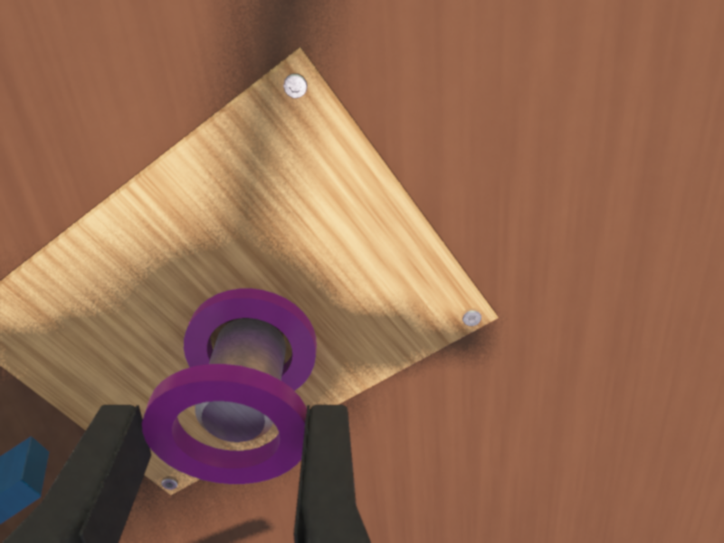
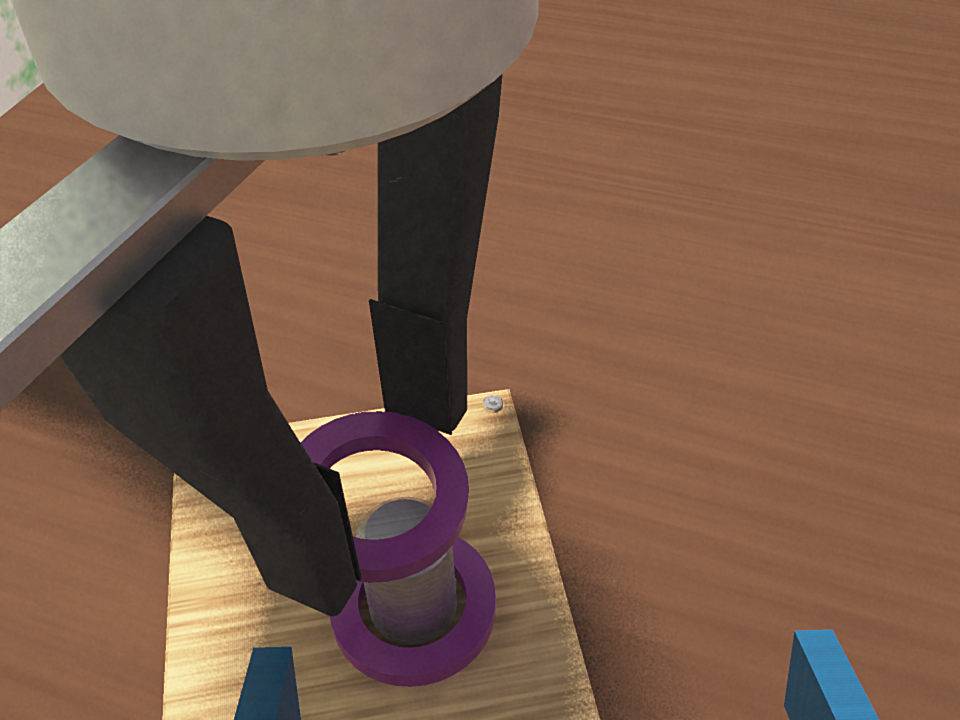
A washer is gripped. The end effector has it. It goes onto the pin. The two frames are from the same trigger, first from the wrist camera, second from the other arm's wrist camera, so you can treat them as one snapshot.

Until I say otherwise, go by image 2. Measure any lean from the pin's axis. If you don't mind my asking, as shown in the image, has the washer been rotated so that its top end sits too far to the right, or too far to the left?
Its top end sits 5° too far to the right.
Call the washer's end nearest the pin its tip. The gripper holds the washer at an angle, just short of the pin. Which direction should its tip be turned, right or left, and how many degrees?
Right, 5 degrees
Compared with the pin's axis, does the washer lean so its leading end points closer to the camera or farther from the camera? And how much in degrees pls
Farther, 4°
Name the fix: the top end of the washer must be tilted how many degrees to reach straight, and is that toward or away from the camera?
4 degrees away from the camera
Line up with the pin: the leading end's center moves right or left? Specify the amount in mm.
Right, 4 mm
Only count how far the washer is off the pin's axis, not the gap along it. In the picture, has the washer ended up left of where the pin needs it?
Yes
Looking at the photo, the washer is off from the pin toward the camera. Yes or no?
No
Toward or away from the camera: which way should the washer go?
Toward the camera
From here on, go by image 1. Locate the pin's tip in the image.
(233, 419)
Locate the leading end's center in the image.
(230, 418)
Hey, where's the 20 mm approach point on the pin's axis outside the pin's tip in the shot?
(216, 488)
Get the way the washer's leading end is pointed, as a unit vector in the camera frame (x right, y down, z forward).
[0.00, -0.62, 0.79]
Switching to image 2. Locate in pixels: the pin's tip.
(402, 530)
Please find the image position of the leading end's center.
(375, 499)
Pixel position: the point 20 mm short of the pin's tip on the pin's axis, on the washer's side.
(393, 468)
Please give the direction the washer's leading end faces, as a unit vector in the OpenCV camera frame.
[-0.08, 0.66, 0.75]
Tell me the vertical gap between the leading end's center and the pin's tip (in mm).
6 mm
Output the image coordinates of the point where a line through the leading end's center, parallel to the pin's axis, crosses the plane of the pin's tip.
(378, 516)
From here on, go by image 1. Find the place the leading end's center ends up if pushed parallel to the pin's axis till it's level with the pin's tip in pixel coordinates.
(234, 400)
